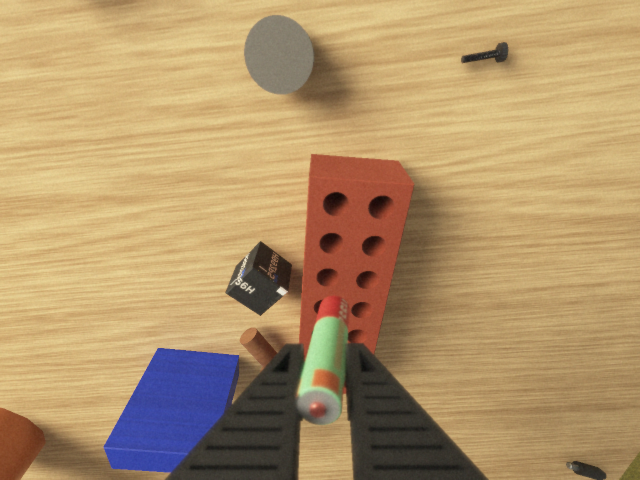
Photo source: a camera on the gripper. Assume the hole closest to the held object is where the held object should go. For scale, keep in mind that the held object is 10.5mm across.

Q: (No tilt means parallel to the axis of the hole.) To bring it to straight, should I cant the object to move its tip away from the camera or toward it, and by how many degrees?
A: Tip toward the camera, 14°
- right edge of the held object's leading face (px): (349, 308)
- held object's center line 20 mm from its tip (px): (329, 342)
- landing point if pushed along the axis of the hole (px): (331, 248)
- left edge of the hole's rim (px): (319, 244)
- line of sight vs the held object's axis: 30 deg
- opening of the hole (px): (331, 243)
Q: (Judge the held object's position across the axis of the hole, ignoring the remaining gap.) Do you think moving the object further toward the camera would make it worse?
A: No
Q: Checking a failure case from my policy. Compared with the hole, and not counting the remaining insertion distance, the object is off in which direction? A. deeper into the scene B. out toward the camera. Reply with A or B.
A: A
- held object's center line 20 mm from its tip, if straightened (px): (337, 355)
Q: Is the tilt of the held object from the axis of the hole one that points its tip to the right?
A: yes
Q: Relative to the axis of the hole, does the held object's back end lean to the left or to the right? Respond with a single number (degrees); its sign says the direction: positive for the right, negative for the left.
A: -6
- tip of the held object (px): (334, 308)
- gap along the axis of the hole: 39.9 mm
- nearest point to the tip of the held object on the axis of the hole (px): (334, 303)
